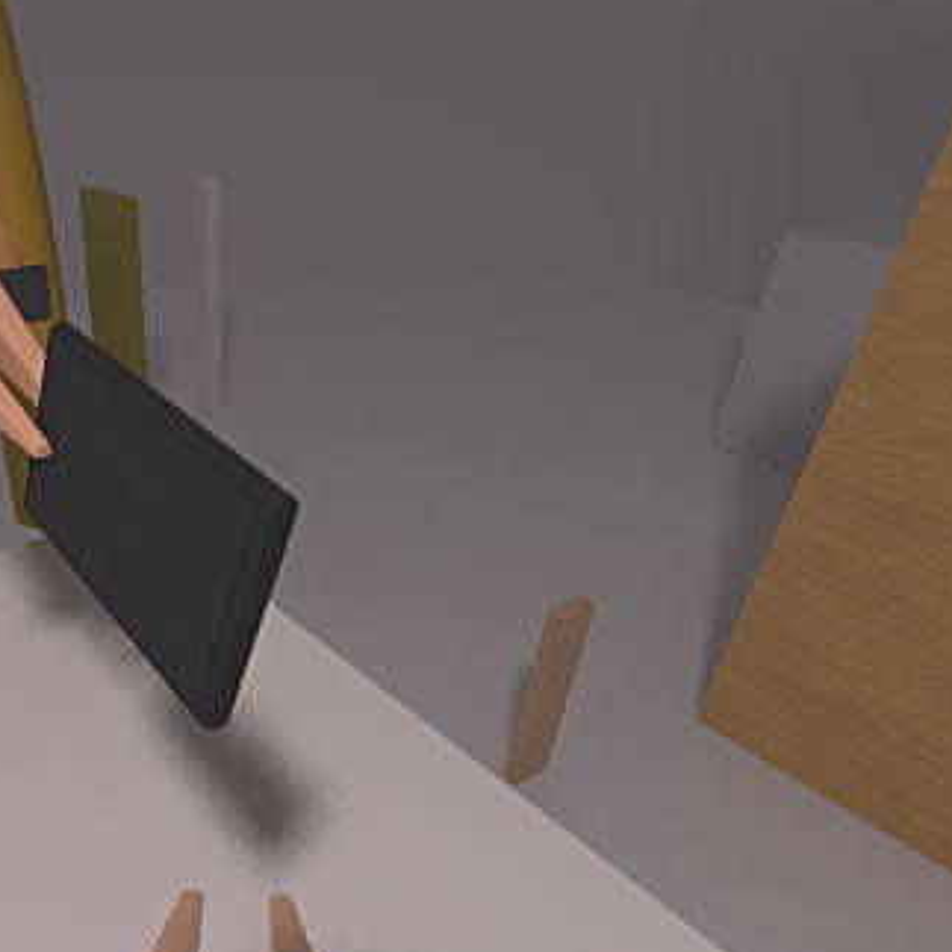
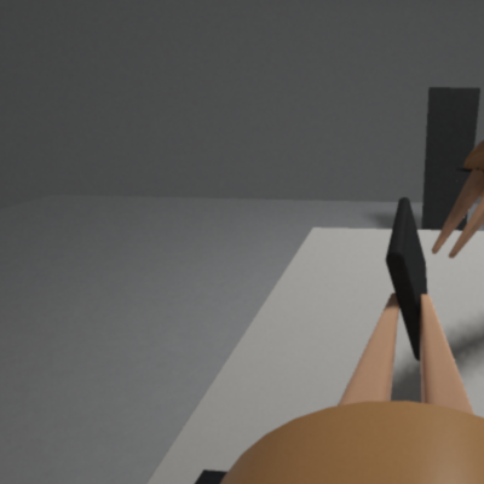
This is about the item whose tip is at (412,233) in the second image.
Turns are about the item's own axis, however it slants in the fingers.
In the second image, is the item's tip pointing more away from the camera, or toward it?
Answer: Away
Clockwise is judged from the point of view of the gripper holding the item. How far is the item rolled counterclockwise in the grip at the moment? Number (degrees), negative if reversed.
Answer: 17
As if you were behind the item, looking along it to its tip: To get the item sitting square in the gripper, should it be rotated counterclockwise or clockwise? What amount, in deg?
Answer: 17° clockwise
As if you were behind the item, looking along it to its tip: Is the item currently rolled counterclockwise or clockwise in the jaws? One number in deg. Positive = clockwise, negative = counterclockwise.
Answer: -17
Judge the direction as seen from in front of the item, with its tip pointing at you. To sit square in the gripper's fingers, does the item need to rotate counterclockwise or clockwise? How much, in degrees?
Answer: 17° counterclockwise
